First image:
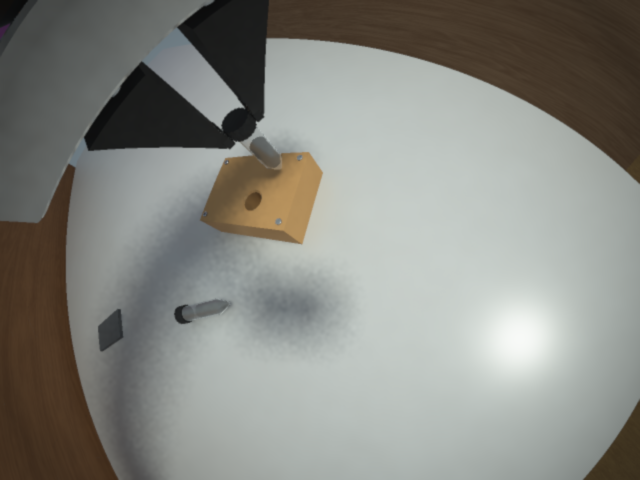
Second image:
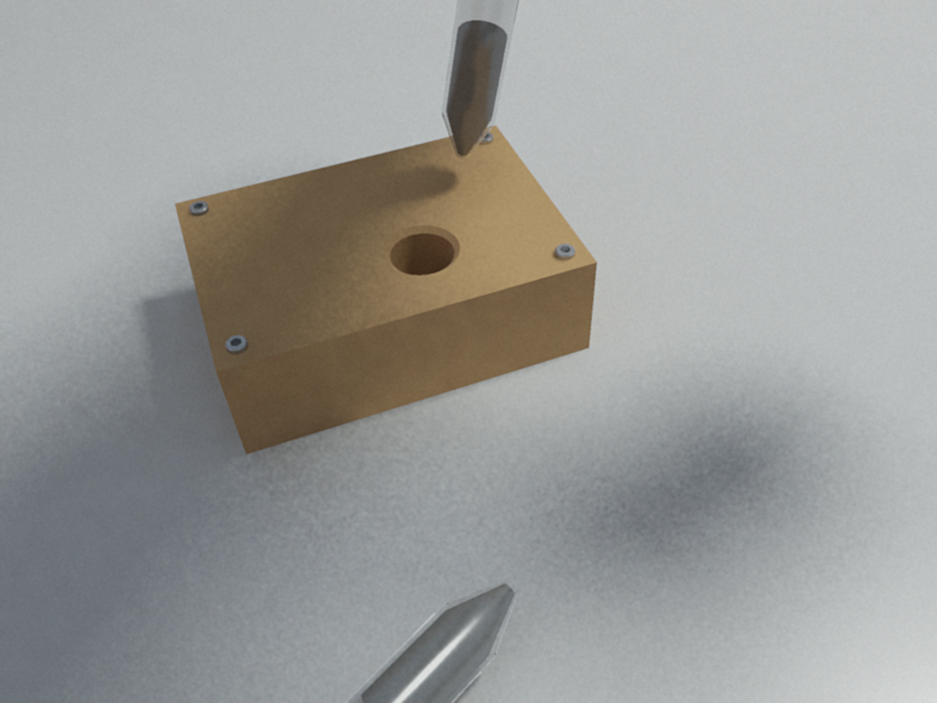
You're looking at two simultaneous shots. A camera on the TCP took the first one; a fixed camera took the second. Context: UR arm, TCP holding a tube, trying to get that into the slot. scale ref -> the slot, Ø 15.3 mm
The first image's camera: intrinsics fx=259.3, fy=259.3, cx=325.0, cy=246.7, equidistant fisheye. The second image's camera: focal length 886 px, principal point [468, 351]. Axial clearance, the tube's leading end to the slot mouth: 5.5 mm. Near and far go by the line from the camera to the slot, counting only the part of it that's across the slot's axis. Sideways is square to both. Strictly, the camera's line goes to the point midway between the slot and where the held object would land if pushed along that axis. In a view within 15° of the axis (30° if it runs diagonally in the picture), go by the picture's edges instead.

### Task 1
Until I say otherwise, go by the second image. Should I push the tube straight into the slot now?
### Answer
No. Swing the tube's rear end 10 degrees left and 4 degrees to the far side, pivoting on its tip. Move the tube 11.5 mm left and 29.3 mm to the near side. Then push it straight in.
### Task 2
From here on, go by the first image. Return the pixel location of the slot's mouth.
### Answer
[251, 200]
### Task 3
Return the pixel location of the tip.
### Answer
[279, 167]
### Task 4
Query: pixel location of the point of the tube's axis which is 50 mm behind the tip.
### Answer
[244, 130]
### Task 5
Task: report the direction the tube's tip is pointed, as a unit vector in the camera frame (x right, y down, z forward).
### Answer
[0.25, 0.16, 0.96]
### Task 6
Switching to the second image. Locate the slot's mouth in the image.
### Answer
[421, 249]
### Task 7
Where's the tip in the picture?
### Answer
[462, 154]
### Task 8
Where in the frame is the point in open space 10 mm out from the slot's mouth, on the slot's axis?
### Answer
[418, 215]
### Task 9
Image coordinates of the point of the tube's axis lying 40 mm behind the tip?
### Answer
[486, 8]
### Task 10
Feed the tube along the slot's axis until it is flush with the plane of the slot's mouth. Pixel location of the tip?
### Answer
[463, 172]
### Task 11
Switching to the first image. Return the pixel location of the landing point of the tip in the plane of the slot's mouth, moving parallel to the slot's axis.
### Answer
[283, 171]
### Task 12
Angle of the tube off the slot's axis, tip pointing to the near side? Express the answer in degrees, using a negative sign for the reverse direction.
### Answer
-11
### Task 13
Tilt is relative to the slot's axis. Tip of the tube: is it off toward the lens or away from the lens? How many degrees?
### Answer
Away from the lens, 11°
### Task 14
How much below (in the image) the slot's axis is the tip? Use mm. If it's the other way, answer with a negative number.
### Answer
-31.2
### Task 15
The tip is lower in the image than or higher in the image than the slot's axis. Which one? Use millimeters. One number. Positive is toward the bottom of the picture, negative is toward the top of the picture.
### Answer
-31.2
